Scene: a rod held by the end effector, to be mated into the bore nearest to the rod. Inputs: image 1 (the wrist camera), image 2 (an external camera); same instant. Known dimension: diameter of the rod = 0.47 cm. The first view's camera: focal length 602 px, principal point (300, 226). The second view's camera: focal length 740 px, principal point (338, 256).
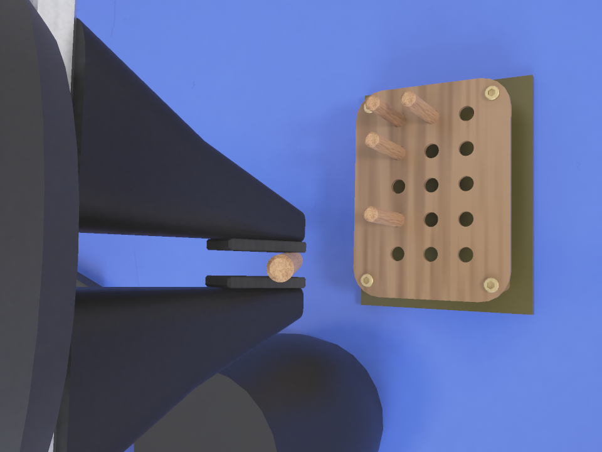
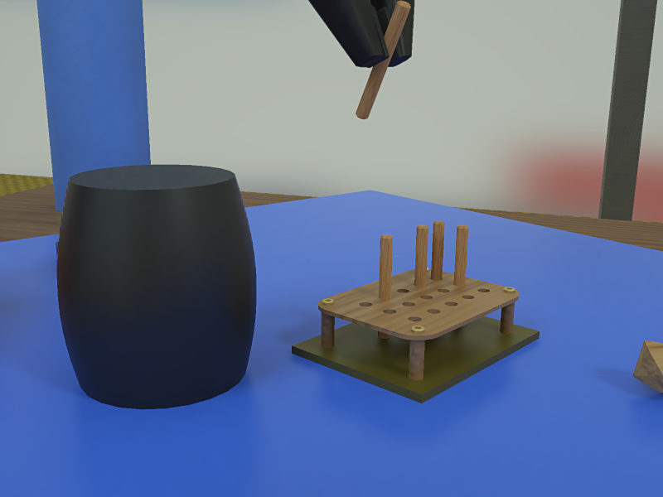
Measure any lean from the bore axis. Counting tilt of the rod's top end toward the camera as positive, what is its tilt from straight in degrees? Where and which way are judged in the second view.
20°

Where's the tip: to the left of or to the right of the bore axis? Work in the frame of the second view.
Left

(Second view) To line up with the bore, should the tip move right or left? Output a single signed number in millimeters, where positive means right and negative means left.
+2.8

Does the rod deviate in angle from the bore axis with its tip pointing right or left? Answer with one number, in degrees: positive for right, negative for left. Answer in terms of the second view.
-19

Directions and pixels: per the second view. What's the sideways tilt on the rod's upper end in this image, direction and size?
Right, 19°

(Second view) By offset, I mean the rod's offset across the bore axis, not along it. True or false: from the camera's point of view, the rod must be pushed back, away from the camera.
True

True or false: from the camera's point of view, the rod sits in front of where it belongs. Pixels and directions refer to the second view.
True

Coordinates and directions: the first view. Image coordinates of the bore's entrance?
(397, 253)

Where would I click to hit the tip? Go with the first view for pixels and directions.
(292, 260)

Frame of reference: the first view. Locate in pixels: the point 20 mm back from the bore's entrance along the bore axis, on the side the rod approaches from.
(374, 252)

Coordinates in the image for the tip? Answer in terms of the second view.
(361, 116)

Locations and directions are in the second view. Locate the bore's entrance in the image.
(365, 304)

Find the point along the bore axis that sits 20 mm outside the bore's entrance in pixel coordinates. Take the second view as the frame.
(366, 252)

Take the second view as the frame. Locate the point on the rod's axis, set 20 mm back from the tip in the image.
(381, 63)

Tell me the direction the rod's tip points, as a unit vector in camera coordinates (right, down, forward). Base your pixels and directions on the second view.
[-0.31, 0.77, 0.56]

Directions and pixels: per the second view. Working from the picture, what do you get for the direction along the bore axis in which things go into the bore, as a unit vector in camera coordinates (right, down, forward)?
[-0.01, 0.97, 0.26]

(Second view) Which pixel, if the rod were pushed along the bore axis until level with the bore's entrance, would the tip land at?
(357, 306)

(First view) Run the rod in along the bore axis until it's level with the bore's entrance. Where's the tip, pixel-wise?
(395, 264)

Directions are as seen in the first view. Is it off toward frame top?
No

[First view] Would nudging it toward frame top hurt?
No
